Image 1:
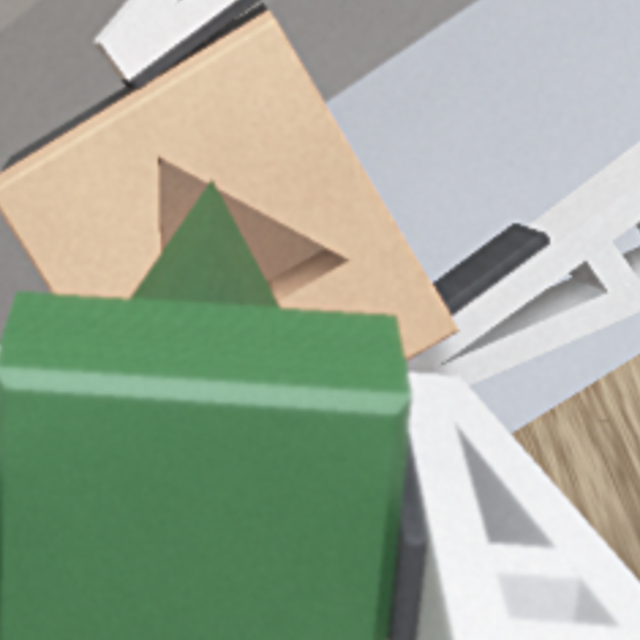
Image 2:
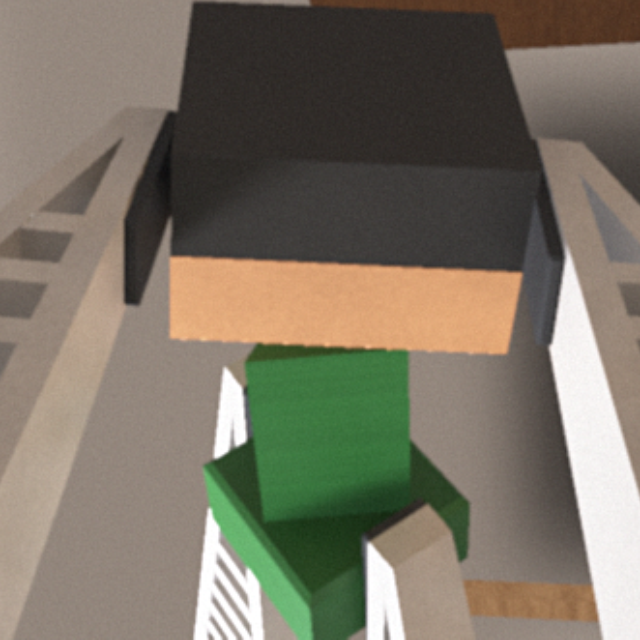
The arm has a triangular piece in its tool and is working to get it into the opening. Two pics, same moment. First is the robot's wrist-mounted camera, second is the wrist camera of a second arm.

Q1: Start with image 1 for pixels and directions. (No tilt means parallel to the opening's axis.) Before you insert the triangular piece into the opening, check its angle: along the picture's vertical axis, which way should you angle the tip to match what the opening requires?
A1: Down

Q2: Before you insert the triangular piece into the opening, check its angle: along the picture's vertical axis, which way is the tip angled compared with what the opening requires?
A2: Up

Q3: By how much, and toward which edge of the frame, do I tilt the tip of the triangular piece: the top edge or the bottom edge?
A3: 9° toward the bottom edge

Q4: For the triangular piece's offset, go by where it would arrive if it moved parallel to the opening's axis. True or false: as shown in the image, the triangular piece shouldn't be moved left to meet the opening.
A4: True

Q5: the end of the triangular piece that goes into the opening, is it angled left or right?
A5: right

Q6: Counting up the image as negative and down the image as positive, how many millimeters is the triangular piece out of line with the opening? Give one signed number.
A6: +0.7 mm

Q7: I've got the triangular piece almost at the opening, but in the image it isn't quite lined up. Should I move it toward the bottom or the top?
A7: top

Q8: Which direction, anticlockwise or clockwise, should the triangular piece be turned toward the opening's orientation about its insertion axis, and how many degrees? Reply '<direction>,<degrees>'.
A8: anticlockwise,34
